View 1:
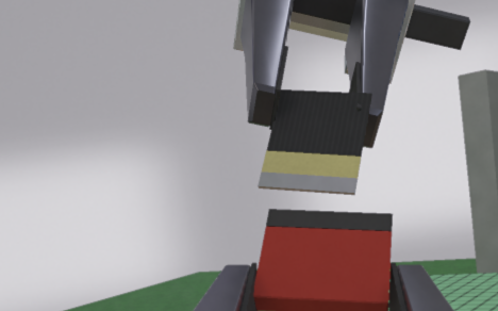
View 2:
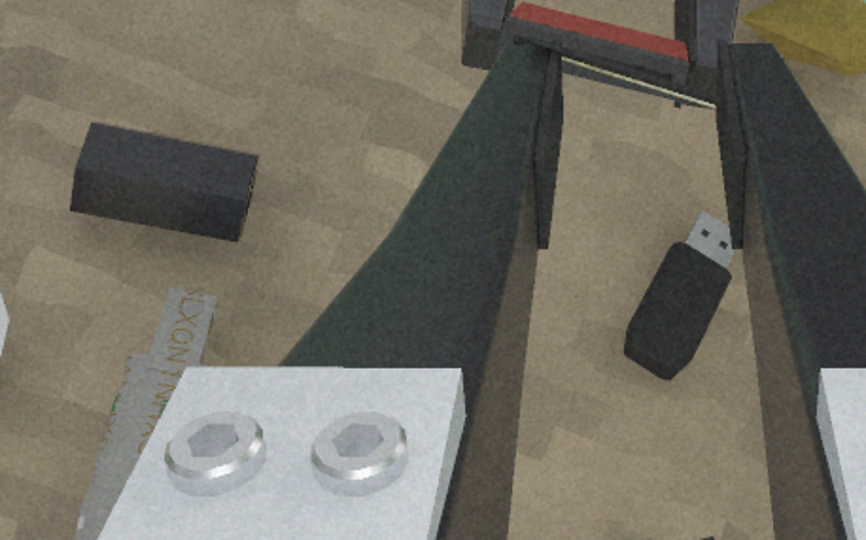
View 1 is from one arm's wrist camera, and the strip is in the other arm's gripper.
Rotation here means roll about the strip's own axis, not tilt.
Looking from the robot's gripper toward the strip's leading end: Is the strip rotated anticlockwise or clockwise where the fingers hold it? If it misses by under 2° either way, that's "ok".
Clockwise
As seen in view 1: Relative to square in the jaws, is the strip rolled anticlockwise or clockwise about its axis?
Anticlockwise
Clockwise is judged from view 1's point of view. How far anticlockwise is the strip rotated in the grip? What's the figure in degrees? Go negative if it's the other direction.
+18
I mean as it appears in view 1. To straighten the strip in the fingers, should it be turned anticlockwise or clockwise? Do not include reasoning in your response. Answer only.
Clockwise
